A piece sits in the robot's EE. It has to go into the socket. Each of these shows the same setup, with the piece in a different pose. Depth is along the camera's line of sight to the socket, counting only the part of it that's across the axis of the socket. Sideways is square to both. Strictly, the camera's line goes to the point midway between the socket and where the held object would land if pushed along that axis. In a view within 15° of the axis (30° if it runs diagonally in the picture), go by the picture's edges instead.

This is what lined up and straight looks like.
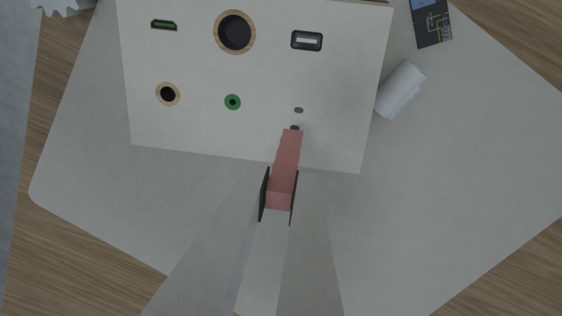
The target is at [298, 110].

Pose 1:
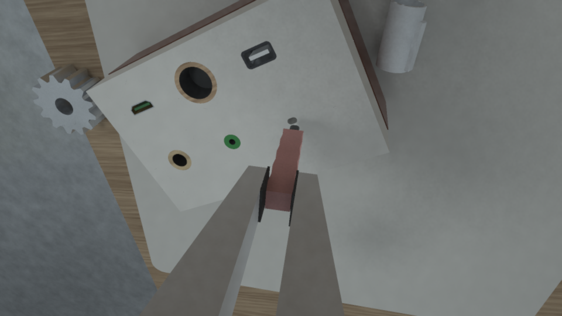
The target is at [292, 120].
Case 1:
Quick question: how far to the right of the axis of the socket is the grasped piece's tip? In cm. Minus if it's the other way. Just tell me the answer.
0.2

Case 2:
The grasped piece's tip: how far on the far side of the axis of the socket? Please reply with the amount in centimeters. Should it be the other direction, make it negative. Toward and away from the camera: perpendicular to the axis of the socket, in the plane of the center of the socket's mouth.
-0.2

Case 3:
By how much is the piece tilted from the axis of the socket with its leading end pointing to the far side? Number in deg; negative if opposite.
9

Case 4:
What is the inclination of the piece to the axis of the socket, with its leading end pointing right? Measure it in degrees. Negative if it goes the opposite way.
-1

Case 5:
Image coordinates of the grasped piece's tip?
[294, 127]

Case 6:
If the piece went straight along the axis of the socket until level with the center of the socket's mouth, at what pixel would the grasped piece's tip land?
[297, 119]

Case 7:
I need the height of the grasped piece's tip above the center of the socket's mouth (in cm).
0.9 cm

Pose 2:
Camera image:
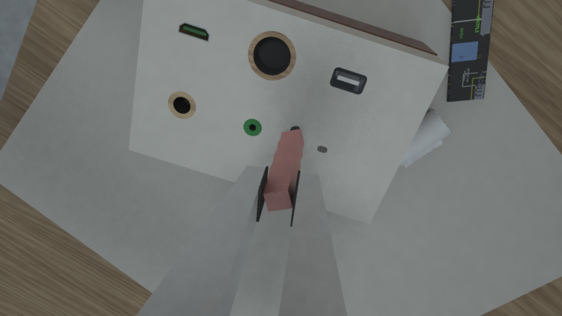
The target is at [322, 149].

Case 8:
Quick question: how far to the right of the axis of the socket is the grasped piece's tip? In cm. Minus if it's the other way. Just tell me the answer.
-1.5

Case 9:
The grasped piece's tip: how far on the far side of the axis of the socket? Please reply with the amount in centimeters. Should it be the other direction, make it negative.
-1.1

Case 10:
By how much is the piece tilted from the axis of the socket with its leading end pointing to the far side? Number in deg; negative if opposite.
1

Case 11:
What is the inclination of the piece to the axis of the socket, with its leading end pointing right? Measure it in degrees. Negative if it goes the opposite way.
0

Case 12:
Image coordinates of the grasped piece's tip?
[295, 128]

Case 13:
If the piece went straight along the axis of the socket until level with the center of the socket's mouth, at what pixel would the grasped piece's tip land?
[295, 126]

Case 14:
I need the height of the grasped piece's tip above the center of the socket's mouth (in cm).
0.2 cm

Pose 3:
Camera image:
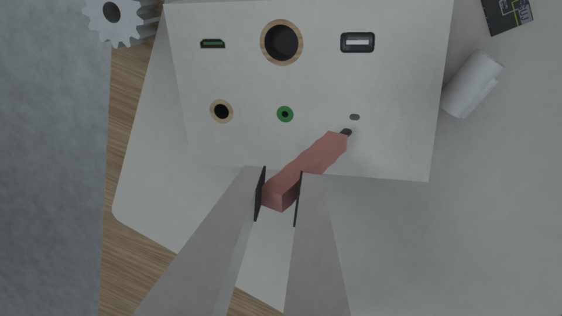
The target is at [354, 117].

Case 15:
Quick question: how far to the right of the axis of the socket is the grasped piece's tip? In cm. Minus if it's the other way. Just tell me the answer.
-0.1

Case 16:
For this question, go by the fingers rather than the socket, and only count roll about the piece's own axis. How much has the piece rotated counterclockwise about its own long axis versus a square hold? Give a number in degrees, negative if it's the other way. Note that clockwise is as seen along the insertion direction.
5

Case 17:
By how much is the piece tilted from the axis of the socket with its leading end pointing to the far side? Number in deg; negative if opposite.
-4

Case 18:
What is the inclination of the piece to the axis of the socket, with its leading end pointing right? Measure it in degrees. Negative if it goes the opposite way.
16

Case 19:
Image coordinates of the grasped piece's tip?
[348, 130]

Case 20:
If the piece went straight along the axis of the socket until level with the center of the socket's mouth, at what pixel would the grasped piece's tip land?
[352, 116]

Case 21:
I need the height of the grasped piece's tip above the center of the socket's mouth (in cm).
1.9 cm

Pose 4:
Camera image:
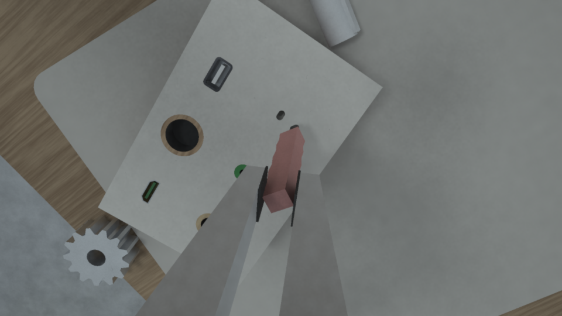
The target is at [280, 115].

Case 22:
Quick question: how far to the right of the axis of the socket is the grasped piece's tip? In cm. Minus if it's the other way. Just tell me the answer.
0.7

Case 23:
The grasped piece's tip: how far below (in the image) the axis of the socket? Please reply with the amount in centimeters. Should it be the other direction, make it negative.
0.5

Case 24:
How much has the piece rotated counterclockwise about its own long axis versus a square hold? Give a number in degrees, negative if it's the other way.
30

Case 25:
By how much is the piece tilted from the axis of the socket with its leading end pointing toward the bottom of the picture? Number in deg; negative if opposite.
-10

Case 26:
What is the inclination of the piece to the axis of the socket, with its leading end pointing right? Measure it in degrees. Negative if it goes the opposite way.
6

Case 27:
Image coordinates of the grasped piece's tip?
[294, 127]

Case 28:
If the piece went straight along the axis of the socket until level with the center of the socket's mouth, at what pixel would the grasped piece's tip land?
[294, 124]

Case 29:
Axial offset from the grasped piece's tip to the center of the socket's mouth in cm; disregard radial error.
Unclear when looking along the axis: probably 0.5 to 2.6 cm. A side view would settle it.

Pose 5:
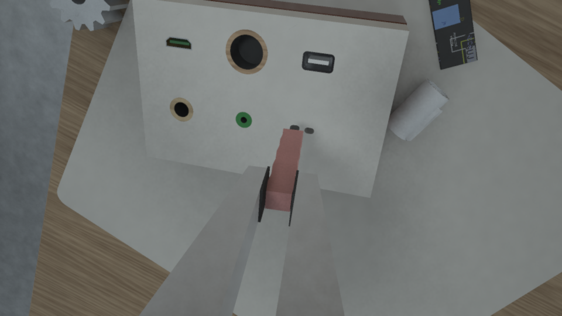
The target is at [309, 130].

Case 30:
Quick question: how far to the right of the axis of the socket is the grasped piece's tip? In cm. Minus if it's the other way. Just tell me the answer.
-0.8

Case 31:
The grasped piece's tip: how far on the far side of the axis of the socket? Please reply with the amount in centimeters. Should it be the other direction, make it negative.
-0.7

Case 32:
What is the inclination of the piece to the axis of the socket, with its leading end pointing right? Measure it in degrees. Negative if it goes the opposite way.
-5

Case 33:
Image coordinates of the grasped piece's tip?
[294, 127]

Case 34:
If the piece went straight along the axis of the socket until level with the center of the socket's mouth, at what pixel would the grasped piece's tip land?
[301, 114]

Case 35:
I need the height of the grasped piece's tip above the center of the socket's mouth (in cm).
1.9 cm

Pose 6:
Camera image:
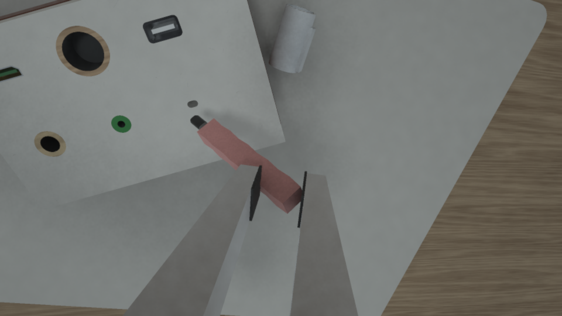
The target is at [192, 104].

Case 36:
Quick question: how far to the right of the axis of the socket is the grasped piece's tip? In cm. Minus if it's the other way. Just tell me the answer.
0.2

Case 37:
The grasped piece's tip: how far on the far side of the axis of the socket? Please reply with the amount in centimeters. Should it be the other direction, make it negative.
-0.2

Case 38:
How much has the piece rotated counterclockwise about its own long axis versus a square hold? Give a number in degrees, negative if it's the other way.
24

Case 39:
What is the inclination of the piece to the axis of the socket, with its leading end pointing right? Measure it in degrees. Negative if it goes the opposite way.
-34

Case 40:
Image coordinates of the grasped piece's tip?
[193, 118]

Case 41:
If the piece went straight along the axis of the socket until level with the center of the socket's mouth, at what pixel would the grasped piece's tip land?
[196, 100]

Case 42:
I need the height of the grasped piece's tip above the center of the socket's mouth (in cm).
2.3 cm
